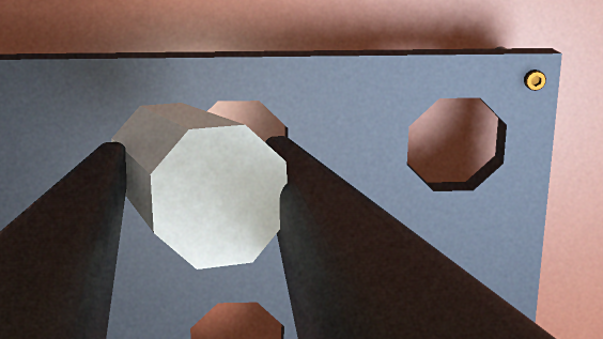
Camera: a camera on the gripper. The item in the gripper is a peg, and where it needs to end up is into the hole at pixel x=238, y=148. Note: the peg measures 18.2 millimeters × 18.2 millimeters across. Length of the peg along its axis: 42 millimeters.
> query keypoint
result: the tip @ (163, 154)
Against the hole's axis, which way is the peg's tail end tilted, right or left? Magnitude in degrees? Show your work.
Tip at (163, 154)
30 mm back along its center line: (200, 181)
If it were straight, that would be at (158, 228)
The difference has a component of 44.6 px right
At about 6.93 px/mm, that's 44.6 / 6.93 = 6.4 mm
Its tail end leans asin(6.4 / 30) = 12° that way, so its tip points left
Final answer: Right, 12 deg
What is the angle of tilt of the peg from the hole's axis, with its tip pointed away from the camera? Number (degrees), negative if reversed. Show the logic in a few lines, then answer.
Tip at (163, 154)
30 mm back along its center line: (200, 181)
If it were straight, that would be at (158, 228)
The difference has a component of 39.7 px towards the camera
At about 6.43 px/mm, that's 39.7 / 6.43 = 6.2 mm
Its tail end leans asin(6.2 / 30) = 12° that way, so its tip points away from the camera
Final answer: 12
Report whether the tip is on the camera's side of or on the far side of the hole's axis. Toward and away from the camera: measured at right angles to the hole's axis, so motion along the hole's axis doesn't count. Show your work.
Tip at (163, 154), hole at (238, 148)
Gap along the axis ≈ 25.2 mm
Pushed straight in, it lands at (166, 112)
Its miss has a component of 41.1 px towards the camera
Scale that way ≈ 4.53 px/mm
Offset = 41.1 / 4.53 = 9.1 mm
Final answer: Camera's side
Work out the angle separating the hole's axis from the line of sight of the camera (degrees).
20 deg
